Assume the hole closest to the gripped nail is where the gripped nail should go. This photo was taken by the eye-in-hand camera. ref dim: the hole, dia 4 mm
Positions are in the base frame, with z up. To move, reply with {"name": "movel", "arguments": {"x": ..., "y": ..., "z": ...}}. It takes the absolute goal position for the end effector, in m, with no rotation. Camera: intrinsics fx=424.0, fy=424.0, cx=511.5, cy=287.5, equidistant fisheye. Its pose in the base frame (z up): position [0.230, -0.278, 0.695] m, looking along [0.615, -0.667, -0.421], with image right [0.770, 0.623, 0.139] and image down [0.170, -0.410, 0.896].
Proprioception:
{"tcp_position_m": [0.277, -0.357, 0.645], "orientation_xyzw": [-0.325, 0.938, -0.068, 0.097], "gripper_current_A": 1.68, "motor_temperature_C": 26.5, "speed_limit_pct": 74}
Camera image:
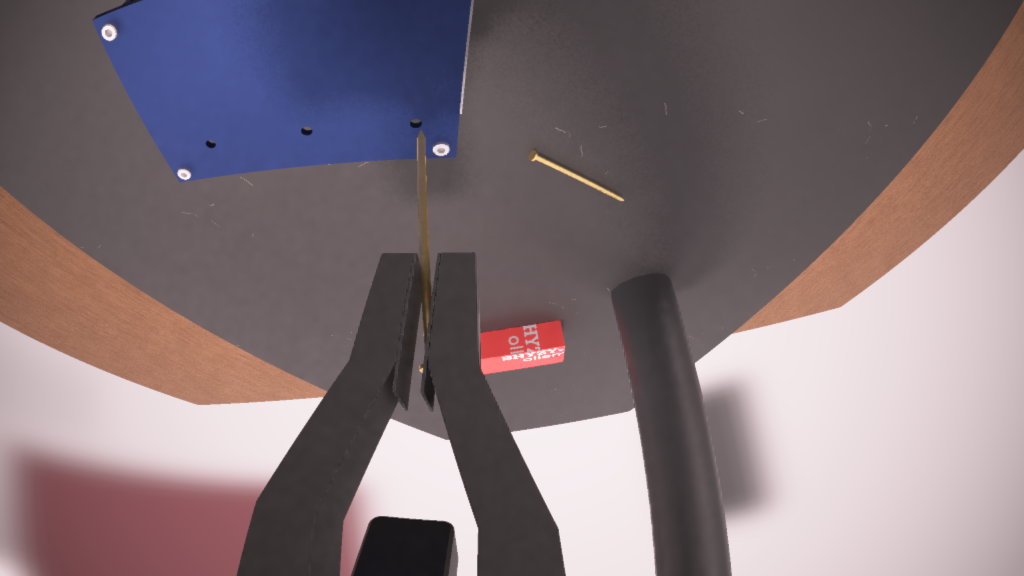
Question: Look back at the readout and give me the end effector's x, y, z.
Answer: [0.277, -0.357, 0.645]

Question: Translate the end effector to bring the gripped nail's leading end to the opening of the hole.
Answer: {"name": "movel", "arguments": {"x": 0.276, "y": -0.359, "z": 0.641}}
